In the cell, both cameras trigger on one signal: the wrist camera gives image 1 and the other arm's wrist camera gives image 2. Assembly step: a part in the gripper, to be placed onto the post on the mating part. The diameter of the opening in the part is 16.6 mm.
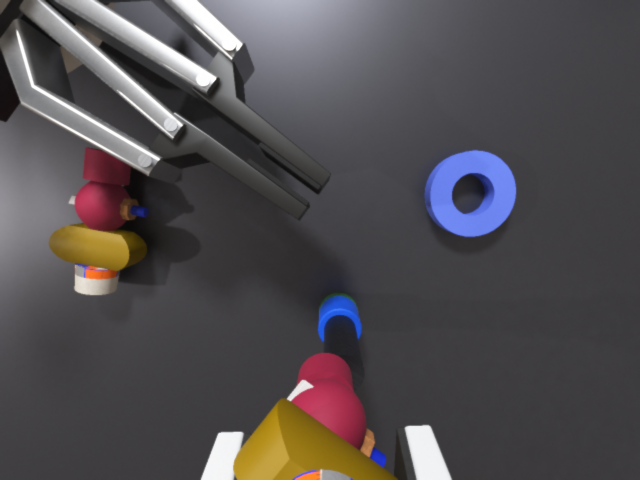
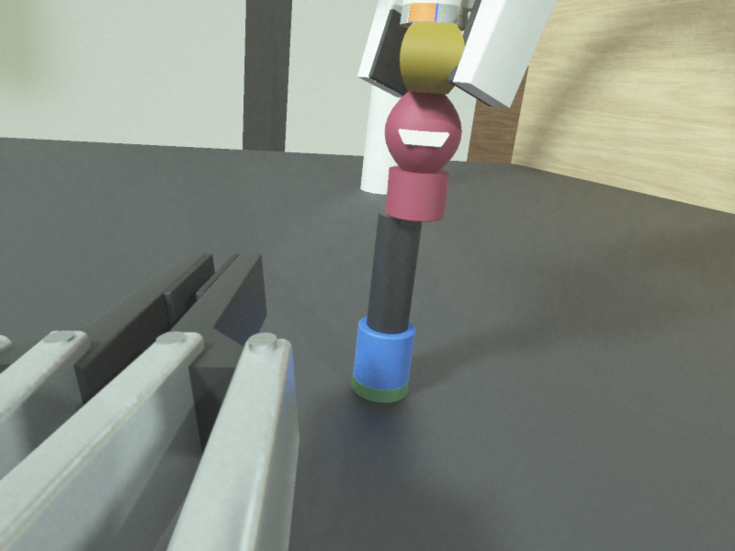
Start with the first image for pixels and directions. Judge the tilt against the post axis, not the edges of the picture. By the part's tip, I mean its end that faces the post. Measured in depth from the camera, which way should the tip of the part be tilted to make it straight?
Toward the camera
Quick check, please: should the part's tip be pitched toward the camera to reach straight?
Yes
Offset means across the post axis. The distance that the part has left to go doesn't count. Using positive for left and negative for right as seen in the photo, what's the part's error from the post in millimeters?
+6.8 mm
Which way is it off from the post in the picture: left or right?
Left
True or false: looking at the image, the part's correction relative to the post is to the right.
True
